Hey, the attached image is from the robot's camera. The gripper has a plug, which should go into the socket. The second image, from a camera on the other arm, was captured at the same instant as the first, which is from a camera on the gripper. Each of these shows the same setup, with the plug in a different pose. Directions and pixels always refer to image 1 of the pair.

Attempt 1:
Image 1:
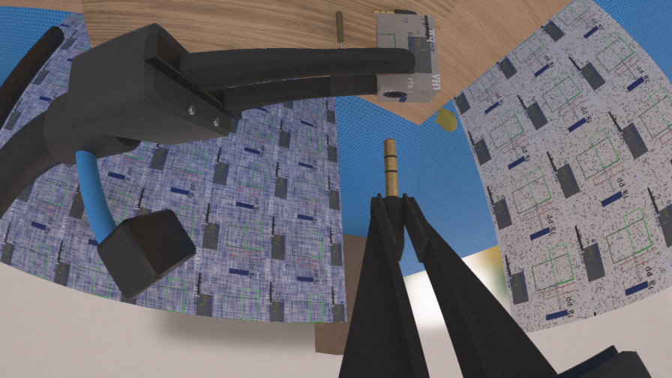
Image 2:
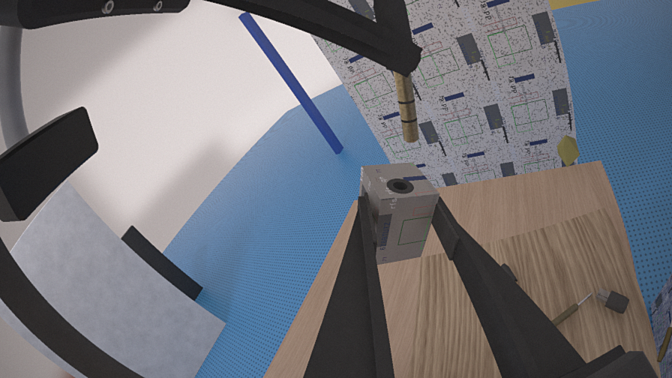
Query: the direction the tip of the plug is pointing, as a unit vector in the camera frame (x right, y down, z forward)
[0.00, -0.98, 0.18]

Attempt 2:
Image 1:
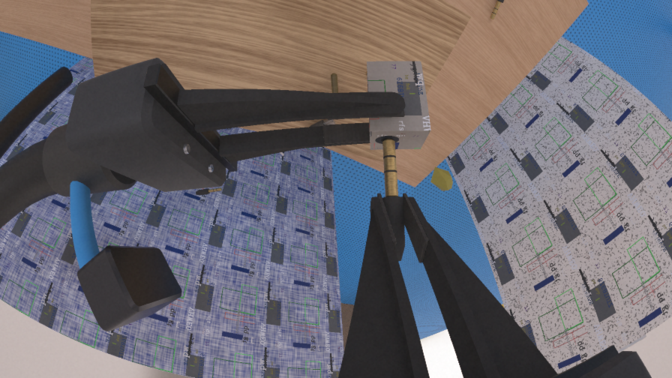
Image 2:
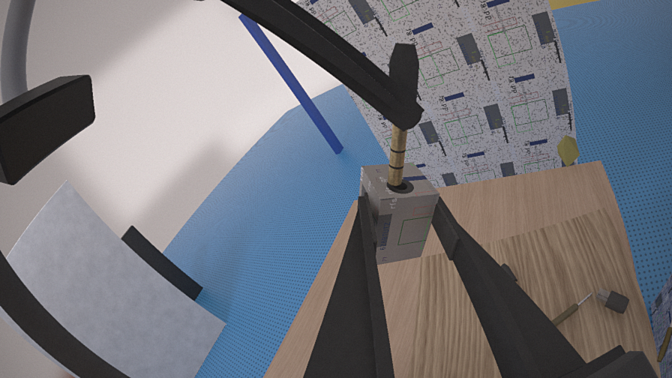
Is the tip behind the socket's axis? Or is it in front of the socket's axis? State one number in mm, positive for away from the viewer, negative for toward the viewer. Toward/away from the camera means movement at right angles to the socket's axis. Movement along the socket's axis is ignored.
-2.9
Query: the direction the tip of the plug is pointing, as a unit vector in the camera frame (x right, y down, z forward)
[0.00, -0.98, 0.21]

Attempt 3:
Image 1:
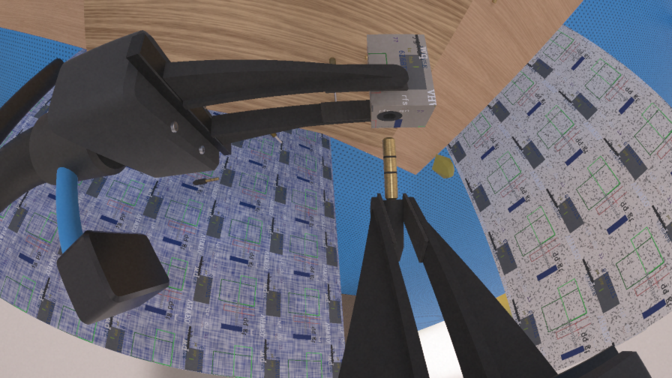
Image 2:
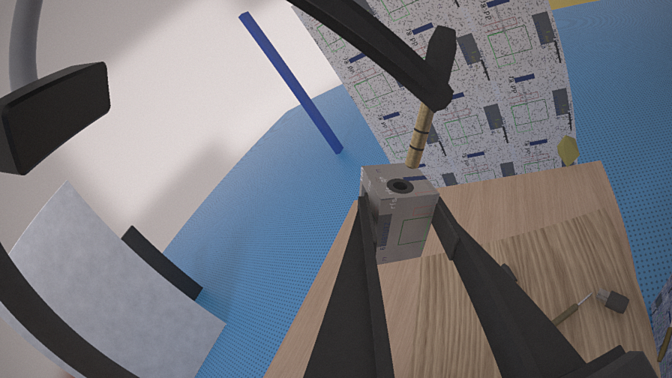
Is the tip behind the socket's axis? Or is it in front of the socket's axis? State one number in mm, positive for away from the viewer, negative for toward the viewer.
3.1
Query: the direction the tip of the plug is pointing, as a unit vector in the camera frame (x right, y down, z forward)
[-0.04, -1.00, 0.01]

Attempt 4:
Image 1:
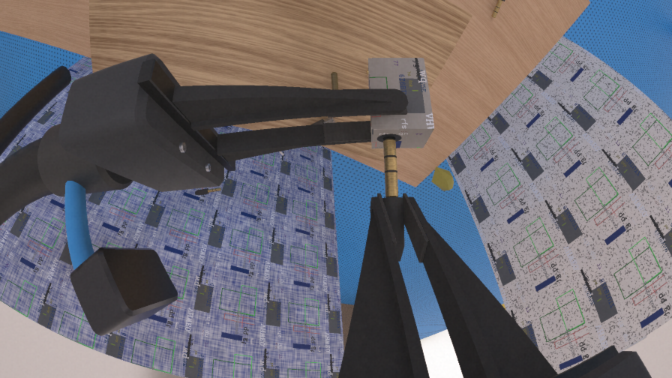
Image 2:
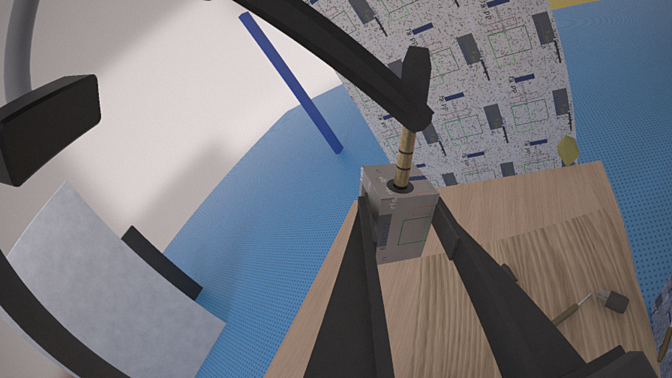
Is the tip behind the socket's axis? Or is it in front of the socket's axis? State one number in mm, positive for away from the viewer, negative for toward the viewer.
0.0
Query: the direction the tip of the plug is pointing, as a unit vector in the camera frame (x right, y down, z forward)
[0.00, -0.98, 0.18]

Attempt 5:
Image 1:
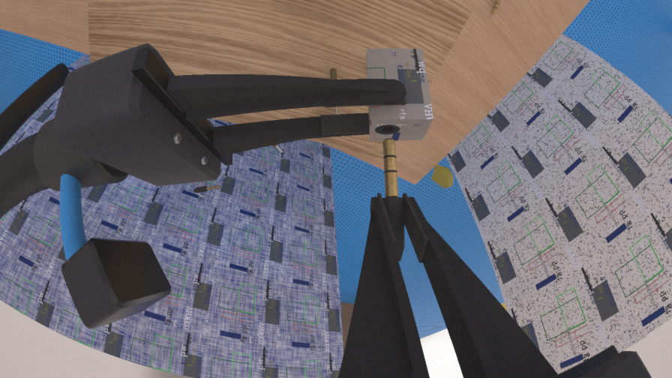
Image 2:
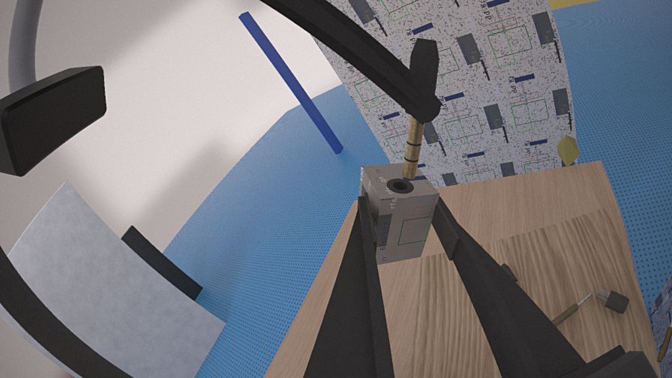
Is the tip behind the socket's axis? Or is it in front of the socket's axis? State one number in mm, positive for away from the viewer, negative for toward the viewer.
3.7
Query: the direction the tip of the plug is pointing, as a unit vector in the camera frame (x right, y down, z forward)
[-0.01, -0.98, 0.17]
